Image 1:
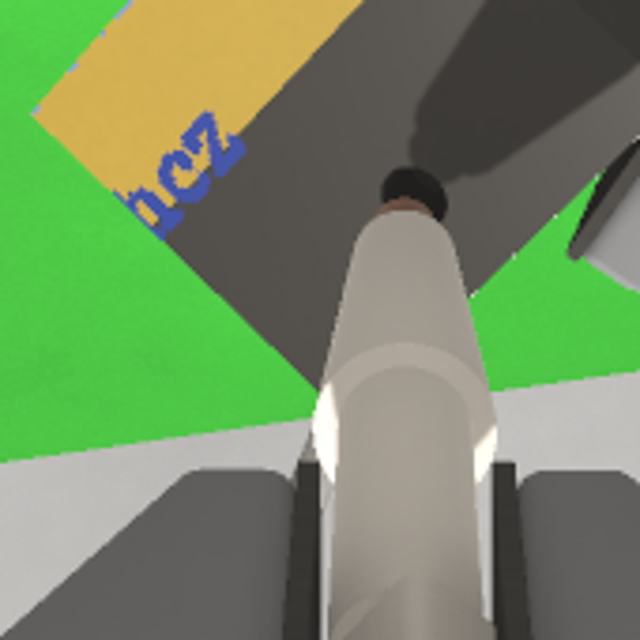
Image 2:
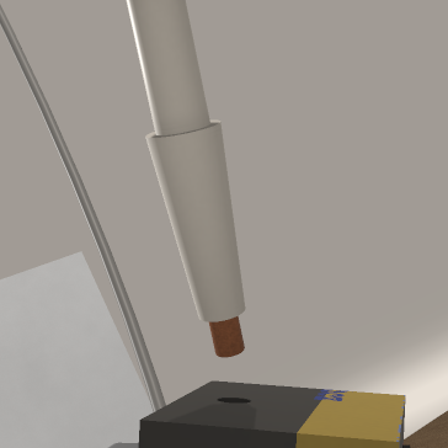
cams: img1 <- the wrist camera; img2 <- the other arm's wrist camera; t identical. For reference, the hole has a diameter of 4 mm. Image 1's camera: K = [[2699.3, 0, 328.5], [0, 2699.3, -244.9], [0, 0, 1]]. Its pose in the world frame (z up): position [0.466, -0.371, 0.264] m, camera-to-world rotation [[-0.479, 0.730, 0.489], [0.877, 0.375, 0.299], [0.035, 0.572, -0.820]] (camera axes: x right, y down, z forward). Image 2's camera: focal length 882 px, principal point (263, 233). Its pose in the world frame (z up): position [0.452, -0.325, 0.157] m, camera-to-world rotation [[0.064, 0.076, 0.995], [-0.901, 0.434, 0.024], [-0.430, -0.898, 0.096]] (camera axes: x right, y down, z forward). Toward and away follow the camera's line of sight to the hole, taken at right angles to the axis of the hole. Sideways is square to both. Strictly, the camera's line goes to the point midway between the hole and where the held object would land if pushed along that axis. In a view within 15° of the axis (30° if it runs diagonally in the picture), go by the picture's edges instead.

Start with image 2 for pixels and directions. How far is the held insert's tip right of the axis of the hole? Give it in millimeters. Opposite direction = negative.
-0.8

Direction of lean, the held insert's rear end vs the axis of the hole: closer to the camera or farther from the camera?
closer

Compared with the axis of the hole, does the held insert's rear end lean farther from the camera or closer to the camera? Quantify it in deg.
17 degrees closer

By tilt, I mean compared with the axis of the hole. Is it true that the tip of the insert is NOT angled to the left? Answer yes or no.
yes

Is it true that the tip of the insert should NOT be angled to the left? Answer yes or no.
no

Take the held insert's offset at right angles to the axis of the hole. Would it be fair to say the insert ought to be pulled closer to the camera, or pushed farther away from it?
pushed
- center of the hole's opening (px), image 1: (413, 199)
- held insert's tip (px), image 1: (404, 227)
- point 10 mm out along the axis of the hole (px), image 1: (351, 278)
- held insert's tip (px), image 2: (230, 351)
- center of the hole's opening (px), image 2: (234, 400)
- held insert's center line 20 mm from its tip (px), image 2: (195, 187)
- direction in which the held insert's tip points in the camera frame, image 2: [0.18, 0.95, 0.26]
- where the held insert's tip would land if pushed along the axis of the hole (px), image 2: (227, 402)
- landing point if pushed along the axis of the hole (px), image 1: (440, 180)

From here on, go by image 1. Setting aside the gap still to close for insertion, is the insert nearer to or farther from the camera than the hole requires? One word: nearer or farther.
nearer

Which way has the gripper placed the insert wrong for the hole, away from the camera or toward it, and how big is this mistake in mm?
Toward the camera, 2.1 mm.
